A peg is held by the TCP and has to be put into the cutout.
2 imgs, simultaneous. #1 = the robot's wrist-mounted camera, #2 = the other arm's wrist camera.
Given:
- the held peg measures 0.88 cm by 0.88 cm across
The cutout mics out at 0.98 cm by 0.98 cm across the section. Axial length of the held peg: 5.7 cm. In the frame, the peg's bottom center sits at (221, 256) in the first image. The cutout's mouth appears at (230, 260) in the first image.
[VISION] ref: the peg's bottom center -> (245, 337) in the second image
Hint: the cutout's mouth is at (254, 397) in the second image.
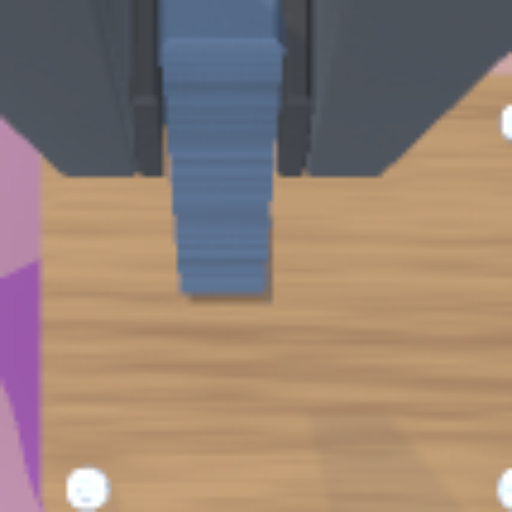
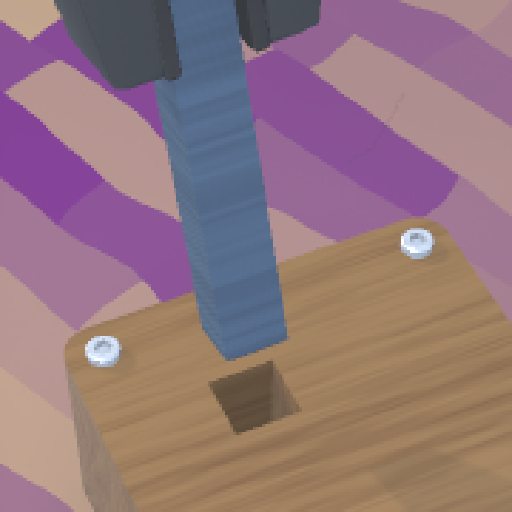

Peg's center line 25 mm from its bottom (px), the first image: (221, 164)
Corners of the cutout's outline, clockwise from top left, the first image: (187, 217), (273, 217), (273, 303), (187, 303)
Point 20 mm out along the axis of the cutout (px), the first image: (235, 253)
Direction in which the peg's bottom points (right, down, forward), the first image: [0.00, 0.26, 0.96]
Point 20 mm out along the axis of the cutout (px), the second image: (253, 302)
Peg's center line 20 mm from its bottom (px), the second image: (222, 207)
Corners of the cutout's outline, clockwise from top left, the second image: (208, 383), (272, 360), (301, 411), (236, 434)
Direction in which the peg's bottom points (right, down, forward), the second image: [0.15, 0.77, 0.62]
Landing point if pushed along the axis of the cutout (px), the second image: (246, 400)
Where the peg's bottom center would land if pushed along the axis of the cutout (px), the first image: (220, 260)
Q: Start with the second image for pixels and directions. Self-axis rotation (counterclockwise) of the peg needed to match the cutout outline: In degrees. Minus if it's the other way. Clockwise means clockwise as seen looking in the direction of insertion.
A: 0
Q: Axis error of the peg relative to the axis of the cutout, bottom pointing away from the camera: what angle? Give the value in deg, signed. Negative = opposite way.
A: -16
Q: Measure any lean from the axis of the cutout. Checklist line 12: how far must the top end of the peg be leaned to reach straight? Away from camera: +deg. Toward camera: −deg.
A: -16°
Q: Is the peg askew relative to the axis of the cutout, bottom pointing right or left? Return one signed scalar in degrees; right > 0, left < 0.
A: +8
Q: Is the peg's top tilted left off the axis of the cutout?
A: Yes
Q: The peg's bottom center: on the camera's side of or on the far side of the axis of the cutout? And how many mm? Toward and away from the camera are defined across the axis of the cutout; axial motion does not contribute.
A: 0 mm
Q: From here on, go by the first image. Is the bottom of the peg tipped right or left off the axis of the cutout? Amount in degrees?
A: 1 degree right
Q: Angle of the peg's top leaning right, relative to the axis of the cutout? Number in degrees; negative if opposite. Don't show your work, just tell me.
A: -1
